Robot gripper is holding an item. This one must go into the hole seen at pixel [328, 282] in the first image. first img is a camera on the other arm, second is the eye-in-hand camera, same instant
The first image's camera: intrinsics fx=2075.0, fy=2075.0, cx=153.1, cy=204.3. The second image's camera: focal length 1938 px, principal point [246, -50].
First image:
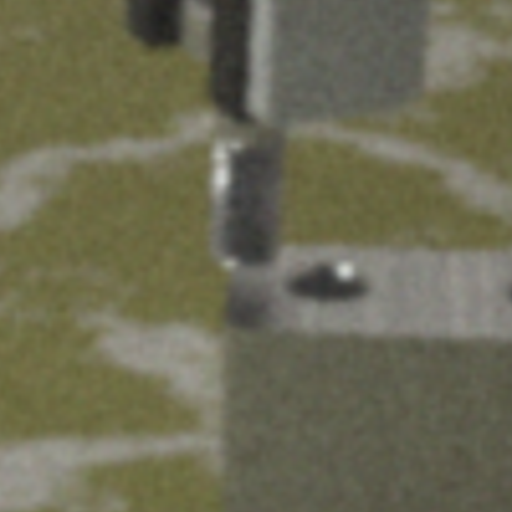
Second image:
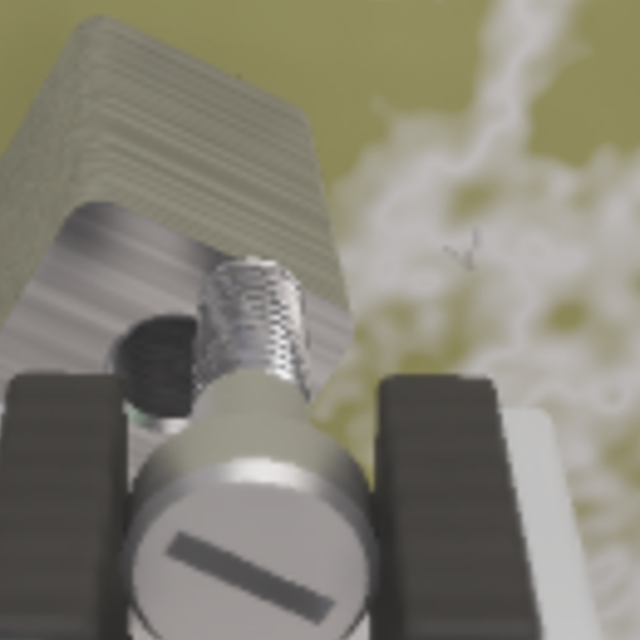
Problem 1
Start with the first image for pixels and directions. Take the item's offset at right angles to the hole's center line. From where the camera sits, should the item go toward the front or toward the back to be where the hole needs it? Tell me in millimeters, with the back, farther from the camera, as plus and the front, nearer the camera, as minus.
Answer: -1.7 mm
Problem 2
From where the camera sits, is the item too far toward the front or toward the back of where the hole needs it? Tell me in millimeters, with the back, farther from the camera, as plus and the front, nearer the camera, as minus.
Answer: +1.7 mm
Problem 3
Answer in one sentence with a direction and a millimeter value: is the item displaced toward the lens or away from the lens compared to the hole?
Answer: It is displaced 1.7 mm away from the lens.
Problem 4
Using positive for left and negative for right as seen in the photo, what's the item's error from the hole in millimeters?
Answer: +9.3 mm
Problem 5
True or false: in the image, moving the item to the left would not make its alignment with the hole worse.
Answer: False
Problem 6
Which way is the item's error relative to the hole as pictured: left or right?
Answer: Left
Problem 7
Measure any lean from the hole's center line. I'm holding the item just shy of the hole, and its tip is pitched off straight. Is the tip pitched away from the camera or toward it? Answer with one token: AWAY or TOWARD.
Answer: AWAY
